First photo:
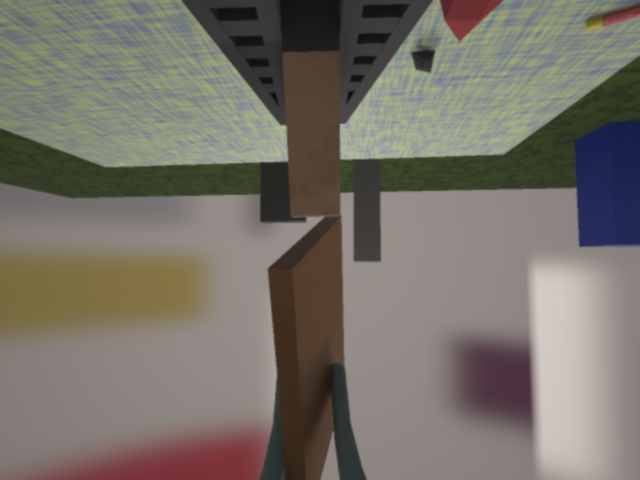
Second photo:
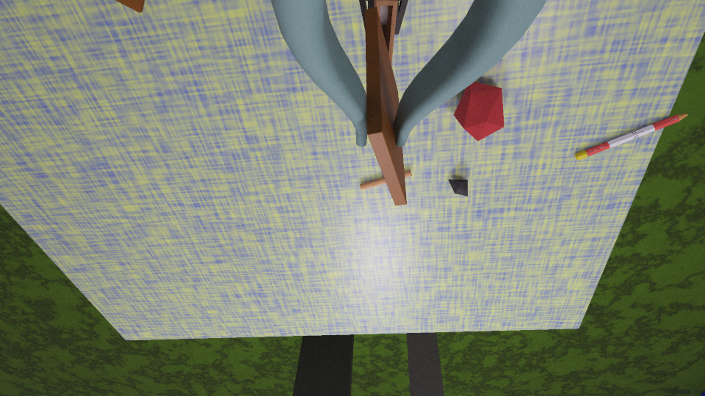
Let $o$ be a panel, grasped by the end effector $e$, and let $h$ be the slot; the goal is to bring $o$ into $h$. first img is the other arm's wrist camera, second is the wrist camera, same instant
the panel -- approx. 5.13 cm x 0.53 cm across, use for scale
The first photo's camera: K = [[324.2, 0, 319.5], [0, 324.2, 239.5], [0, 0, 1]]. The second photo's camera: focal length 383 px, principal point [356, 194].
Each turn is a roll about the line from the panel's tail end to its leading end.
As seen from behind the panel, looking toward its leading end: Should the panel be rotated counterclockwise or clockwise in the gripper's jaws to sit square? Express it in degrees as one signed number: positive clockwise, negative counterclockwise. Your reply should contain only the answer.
16
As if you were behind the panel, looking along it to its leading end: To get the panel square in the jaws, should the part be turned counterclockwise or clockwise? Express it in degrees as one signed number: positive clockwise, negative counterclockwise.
16
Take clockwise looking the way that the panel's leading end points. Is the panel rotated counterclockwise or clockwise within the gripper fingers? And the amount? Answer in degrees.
counterclockwise, 16°
